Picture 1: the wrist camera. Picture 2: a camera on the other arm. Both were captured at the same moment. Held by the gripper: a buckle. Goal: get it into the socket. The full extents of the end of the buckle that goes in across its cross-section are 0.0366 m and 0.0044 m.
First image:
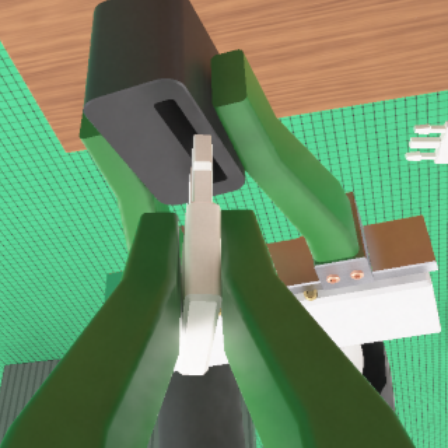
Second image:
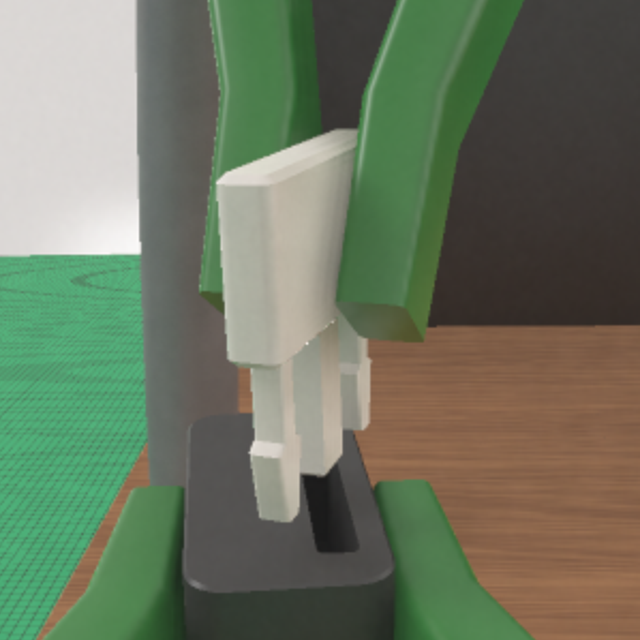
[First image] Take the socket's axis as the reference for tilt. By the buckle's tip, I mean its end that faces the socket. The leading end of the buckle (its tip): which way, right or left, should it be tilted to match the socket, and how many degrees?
Left, 2°

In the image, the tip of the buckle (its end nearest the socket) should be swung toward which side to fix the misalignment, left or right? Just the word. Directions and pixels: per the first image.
left

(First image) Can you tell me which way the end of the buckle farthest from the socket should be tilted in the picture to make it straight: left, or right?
Right

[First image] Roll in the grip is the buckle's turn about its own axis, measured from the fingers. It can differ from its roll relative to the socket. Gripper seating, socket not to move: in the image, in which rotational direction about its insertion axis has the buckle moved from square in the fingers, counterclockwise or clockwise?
Clockwise

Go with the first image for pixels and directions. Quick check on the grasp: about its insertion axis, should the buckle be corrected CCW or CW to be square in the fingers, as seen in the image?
CCW

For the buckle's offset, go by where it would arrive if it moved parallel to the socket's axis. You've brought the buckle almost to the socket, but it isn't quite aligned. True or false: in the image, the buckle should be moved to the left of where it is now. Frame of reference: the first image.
True

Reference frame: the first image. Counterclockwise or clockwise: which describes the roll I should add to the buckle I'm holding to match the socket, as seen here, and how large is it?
Counterclockwise, 26°.

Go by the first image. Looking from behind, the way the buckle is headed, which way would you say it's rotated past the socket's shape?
Clockwise.

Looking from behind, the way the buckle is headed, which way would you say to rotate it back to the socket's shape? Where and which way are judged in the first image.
Counterclockwise.

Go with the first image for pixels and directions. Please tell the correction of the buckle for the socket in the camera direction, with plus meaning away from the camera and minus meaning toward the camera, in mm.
-5.5 mm

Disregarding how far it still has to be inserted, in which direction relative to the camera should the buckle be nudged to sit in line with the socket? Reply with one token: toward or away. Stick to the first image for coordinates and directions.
toward
